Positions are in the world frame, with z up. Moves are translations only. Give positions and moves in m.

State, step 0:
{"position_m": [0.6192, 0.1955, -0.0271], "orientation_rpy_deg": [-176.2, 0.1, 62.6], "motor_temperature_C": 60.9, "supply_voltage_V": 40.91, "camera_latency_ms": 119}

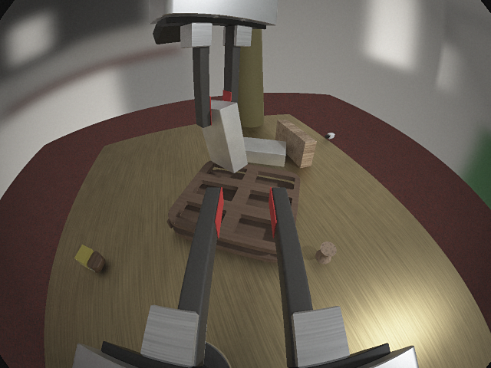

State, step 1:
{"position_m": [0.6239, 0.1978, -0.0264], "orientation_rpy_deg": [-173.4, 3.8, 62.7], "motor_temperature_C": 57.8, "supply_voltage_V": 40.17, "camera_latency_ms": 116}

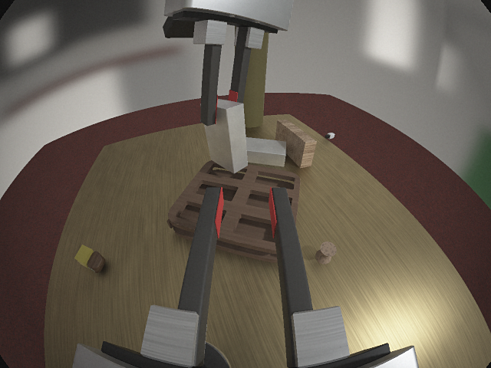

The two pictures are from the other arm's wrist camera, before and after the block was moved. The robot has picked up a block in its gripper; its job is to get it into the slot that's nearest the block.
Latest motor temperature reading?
57.8 C
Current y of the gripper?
0.1978 m
